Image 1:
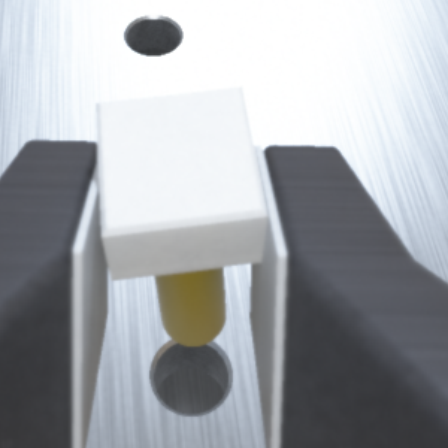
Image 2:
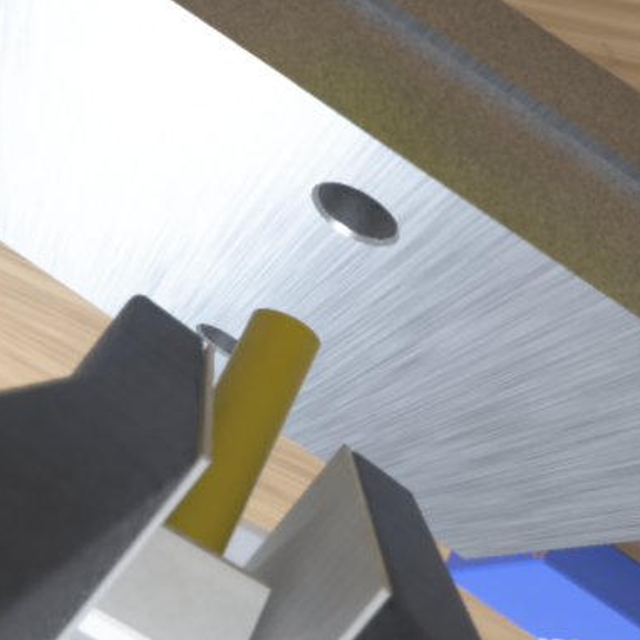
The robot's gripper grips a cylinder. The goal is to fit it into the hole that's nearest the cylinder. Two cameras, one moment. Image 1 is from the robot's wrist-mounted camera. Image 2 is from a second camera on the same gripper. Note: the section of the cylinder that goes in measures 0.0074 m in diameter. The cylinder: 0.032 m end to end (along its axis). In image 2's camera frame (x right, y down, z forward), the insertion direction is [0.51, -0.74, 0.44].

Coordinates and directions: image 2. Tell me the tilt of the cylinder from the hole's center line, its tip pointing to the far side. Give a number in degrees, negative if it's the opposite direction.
+3
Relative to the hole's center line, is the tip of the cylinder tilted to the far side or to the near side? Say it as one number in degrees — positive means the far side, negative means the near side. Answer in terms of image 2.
+3
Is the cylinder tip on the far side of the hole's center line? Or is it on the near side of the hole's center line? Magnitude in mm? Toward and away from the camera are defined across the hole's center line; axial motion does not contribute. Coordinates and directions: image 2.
0 mm
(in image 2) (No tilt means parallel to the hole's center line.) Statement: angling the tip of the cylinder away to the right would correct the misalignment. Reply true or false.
true
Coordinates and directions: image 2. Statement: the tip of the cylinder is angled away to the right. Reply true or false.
false
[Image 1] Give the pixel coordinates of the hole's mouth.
(191, 374)
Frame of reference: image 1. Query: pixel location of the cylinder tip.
(193, 314)
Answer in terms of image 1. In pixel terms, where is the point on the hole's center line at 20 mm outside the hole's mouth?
(194, 287)
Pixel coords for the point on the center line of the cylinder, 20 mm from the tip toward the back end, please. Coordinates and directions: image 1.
(183, 221)
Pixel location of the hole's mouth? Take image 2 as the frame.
(354, 214)
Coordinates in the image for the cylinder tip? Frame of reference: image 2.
(285, 330)
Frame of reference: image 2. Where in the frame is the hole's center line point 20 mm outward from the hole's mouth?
(258, 373)
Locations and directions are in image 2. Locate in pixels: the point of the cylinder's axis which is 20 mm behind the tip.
(193, 519)
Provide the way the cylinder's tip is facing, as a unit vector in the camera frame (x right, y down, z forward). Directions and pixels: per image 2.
[0.43, -0.75, 0.49]
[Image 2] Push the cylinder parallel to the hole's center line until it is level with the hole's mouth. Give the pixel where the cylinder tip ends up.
(356, 213)
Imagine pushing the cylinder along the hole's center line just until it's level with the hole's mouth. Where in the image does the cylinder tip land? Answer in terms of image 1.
(191, 377)
